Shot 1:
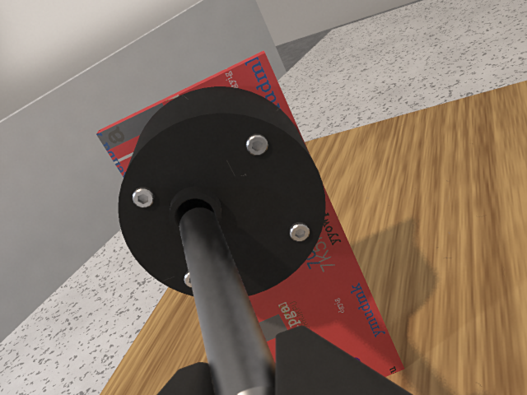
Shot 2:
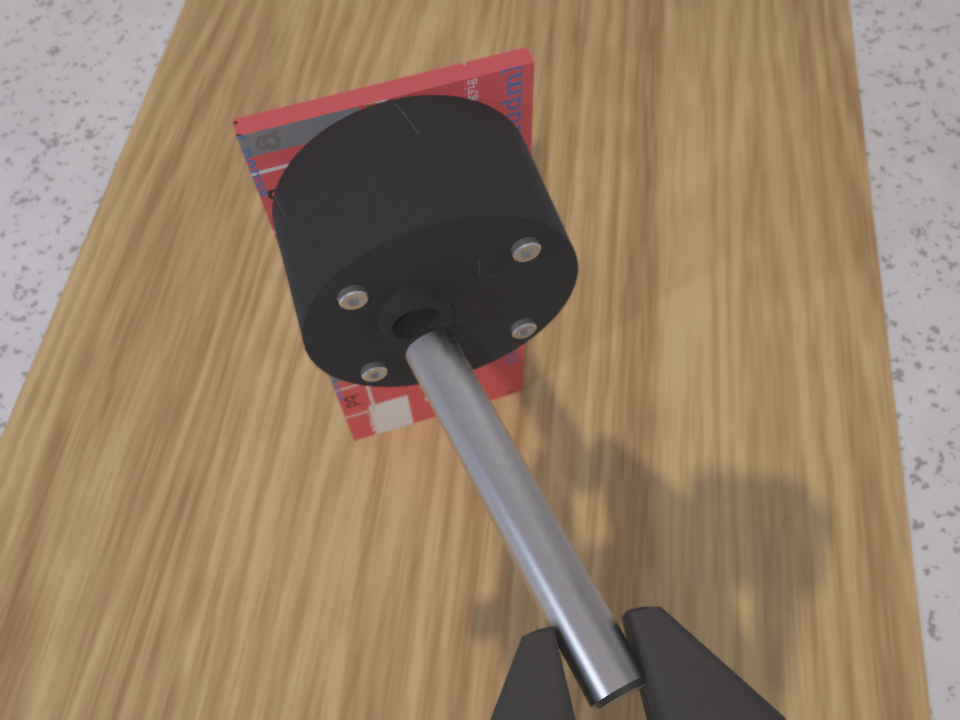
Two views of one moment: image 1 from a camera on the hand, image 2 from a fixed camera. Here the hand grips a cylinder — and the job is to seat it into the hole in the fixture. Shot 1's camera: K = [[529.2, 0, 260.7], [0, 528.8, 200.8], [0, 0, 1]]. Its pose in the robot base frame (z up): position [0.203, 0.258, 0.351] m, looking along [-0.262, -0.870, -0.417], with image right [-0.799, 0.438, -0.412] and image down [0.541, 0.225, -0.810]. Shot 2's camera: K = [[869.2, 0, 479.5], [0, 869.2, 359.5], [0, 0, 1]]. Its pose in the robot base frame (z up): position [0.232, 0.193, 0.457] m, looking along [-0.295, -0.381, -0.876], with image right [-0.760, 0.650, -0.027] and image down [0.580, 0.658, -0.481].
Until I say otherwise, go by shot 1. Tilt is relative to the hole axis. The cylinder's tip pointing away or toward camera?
away
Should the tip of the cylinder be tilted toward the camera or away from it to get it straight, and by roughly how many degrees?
Toward the camera, 5°
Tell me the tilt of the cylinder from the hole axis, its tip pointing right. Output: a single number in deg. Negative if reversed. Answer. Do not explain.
-7
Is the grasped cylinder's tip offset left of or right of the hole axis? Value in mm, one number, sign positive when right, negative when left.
+1.1
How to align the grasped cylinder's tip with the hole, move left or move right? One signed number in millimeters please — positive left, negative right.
+1.1
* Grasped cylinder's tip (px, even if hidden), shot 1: (198, 224)
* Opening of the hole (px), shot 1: (195, 216)
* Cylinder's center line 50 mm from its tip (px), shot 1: (223, 307)
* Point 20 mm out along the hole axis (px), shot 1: (194, 247)
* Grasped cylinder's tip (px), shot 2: (427, 343)
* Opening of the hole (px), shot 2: (418, 325)
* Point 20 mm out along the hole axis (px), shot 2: (442, 398)
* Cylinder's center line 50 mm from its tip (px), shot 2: (530, 529)
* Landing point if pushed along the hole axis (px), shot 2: (421, 325)
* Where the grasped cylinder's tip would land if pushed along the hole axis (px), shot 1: (198, 217)
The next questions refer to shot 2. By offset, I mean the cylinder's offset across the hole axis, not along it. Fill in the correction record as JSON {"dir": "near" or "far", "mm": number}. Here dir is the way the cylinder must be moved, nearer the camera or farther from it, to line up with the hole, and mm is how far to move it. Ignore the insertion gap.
{"dir": "near", "mm": 0.7}
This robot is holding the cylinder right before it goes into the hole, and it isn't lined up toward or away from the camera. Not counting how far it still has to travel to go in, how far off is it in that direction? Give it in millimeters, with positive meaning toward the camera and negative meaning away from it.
-0.7 mm
